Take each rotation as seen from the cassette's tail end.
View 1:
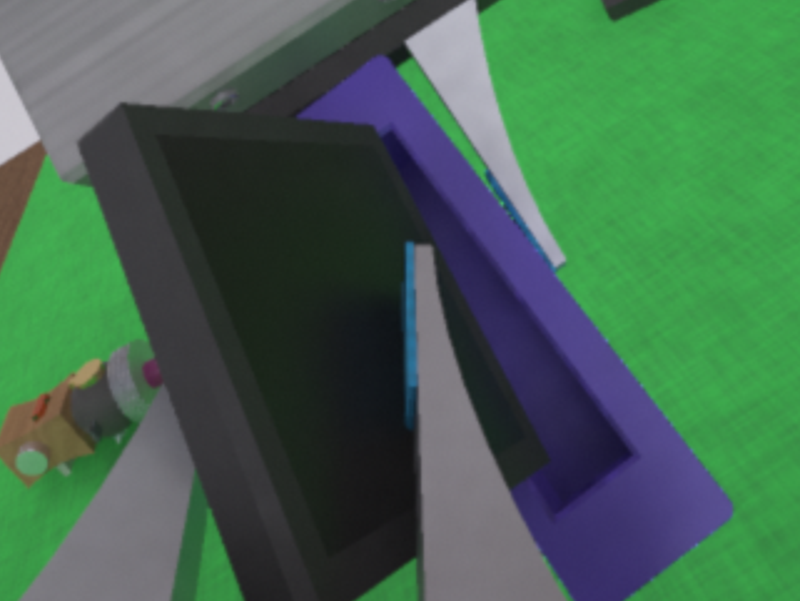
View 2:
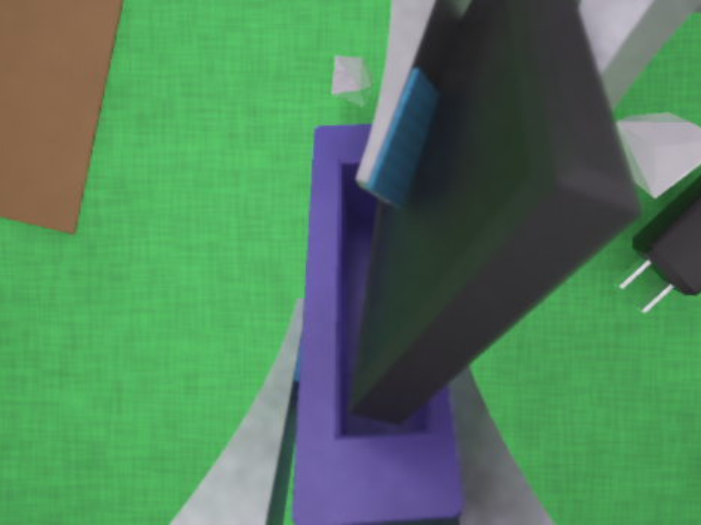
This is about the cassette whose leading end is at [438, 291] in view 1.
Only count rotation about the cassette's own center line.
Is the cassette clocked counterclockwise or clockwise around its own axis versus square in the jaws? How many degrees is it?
Counterclockwise, 33°
